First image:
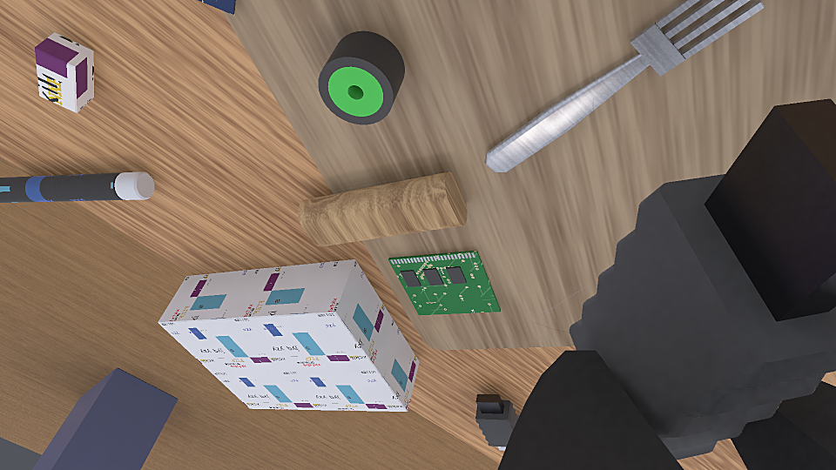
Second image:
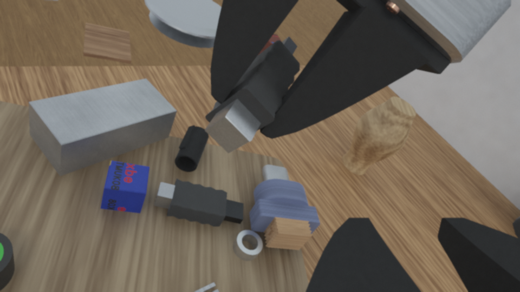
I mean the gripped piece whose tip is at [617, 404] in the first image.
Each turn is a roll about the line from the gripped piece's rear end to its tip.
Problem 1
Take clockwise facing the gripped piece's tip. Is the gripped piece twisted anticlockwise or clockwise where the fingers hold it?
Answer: clockwise

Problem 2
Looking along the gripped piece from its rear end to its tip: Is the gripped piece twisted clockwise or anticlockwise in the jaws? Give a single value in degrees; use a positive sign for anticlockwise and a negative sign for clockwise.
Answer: 11.6

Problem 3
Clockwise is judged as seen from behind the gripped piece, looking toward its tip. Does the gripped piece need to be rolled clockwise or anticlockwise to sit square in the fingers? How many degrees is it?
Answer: 11.6 degrees clockwise
